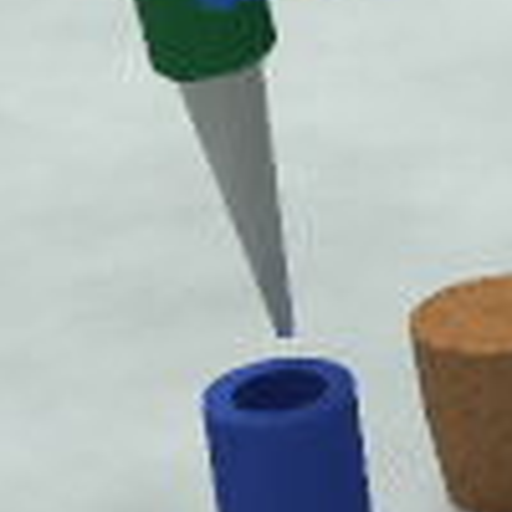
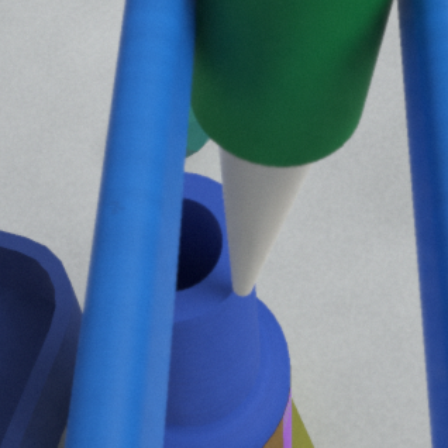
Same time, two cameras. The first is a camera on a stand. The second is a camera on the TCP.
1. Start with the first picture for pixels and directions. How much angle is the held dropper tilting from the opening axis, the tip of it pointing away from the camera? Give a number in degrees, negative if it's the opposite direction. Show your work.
If it were straight, the held dropper would be seen about 65° from end-on
It's seen about 70° from end-on
Its rear end leans 70 - 65 = 5° away from the camera, so its tip points toward the camera
=> -5
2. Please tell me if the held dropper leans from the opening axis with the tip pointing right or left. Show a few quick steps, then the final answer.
Tip at (286, 335)
30 mm back along its center line: (217, 63)
If it were straight, that would be at (249, 65)
The difference has a component of 31.4 px left
At about 9.97 px/mm, that's 31.4 / 9.97 = 3.1 mm
Its rear end leans asin(3.1 / 30) = 6° that way, so its tip points right
=> Right
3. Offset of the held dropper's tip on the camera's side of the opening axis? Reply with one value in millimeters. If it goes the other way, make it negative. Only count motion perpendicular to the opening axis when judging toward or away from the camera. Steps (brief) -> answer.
The first picture: tip at (286, 335), opening at (278, 391)
The second picture: tip at (242, 286), opening at (173, 243)
Let g be the gap along the axis, d the offset away from the first picture's camera, and s the offset to the right in the first picture
s ≈ 1.6 mm
In the first picture it looks 5.6 mm out along the axis: 0.9 g + 0.43 d = 5.6
In the second picture it looks -5.3 mm out along the axis: 0.43 g - 0.59 d - 0.68 s = -5.3
Solving: g = 2.1 mm, d = 8.7 mm
=> -8.7
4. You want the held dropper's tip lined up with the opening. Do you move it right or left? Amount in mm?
Left, 1.6 mm
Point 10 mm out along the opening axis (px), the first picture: (265, 301)
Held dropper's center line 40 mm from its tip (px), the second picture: (290, 14)
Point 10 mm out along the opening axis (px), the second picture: (163, 195)
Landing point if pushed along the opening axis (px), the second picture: (243, 295)
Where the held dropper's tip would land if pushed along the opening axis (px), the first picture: (288, 353)
